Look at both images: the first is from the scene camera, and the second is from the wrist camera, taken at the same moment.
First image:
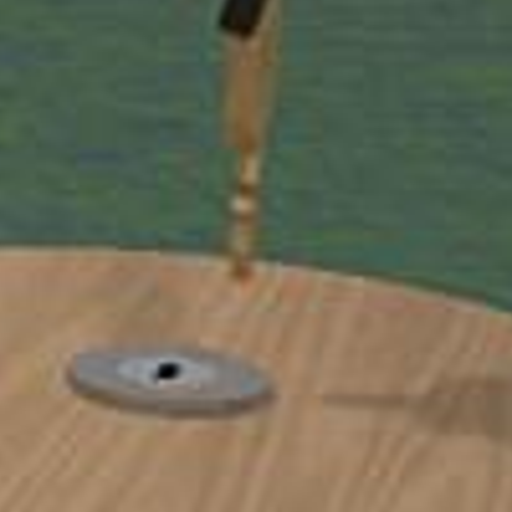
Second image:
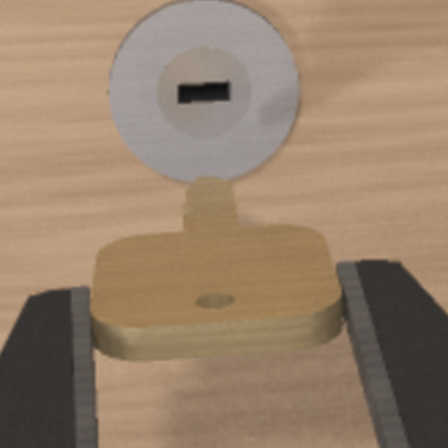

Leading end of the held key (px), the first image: (240, 280)
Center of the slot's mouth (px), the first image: (168, 371)
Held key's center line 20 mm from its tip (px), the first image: (249, 130)
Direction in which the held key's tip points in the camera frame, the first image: [0.00, 0.94, 0.35]
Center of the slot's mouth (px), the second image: (204, 92)
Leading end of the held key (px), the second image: (204, 186)
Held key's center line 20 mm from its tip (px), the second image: (209, 242)
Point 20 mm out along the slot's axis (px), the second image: (216, 137)
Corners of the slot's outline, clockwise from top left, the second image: (177, 84), (230, 80), (230, 100), (178, 103)
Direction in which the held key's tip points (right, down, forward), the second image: [0.05, -0.18, 0.98]
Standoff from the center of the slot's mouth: 13.9 mm
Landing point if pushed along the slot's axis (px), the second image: (196, 151)
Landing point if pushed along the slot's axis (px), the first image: (230, 382)

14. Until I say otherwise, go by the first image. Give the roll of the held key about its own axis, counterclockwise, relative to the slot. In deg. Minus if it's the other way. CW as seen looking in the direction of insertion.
+2

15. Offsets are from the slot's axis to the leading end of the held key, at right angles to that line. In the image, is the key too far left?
No

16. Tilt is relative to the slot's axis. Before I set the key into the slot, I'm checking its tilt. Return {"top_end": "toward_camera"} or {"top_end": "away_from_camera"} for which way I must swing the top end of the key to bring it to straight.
{"top_end": "away_from_camera"}

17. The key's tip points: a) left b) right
b

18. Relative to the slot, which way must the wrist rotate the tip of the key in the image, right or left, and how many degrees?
Left, 2 degrees

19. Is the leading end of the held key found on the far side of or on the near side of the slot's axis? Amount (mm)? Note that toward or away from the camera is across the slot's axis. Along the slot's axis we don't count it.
2.5 mm to the near side

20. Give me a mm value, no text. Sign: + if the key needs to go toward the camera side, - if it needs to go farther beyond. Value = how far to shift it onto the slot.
-2.5
